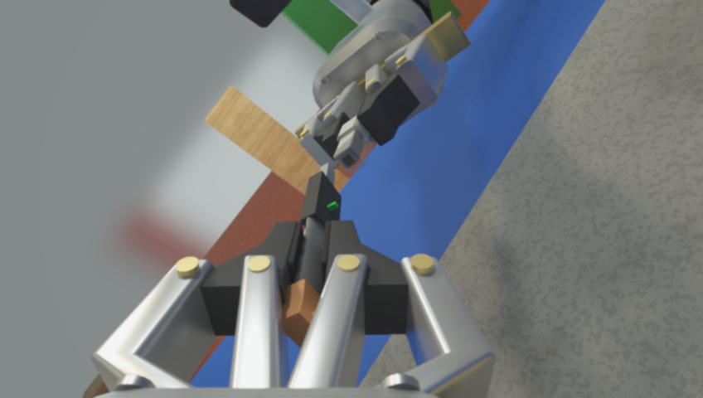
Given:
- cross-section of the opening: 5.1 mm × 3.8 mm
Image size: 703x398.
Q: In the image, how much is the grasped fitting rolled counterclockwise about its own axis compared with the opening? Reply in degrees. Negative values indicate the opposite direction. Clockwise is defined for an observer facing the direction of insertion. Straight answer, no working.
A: -8

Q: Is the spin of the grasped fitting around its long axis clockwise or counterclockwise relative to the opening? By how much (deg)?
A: Clockwise, 8°

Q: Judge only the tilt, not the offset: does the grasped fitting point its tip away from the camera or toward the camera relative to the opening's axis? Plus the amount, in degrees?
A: Away, 7°

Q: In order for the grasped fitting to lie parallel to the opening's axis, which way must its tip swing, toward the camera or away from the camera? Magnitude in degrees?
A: Toward, 7°

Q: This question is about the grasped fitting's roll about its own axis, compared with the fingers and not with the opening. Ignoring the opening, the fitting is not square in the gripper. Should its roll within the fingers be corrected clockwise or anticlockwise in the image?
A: Clockwise

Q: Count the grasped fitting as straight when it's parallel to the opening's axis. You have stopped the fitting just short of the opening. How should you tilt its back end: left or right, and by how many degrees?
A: Left, 7°

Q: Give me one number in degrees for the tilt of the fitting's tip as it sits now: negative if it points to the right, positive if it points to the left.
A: +7°

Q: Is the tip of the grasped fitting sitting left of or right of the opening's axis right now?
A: Left

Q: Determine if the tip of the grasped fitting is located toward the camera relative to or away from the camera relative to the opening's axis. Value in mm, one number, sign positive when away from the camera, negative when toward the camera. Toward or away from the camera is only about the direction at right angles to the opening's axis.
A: 3.9

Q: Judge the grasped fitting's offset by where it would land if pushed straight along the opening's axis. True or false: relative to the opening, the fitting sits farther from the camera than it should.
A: True

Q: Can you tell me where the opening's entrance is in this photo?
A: (349, 161)

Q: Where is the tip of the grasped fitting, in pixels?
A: (328, 169)

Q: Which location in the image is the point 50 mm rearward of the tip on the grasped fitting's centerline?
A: (314, 262)

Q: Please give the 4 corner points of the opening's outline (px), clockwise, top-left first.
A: (340, 159), (348, 153), (357, 164), (349, 169)

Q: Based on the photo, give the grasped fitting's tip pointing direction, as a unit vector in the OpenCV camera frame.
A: [0.02, -0.53, 0.85]

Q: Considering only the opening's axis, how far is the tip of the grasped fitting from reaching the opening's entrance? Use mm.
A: 3.6 mm

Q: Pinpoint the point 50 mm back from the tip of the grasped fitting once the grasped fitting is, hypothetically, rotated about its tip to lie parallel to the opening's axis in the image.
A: (285, 271)

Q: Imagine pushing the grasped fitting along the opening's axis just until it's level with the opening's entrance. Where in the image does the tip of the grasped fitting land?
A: (330, 164)
